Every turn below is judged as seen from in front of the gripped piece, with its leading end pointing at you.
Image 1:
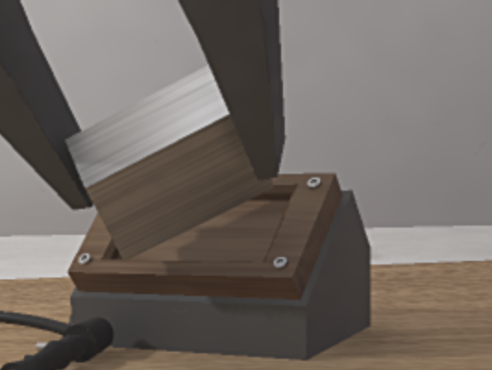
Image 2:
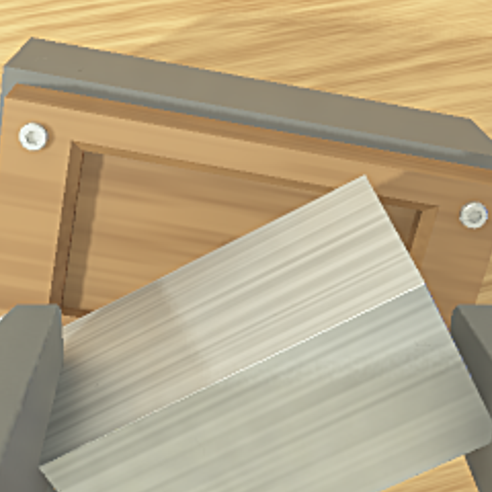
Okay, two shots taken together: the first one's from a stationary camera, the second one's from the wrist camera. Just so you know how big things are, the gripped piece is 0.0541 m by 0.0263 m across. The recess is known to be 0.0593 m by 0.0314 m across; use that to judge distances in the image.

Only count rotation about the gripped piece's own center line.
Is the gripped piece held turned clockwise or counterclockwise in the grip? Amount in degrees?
clockwise, 28°
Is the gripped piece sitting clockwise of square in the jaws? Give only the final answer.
yes
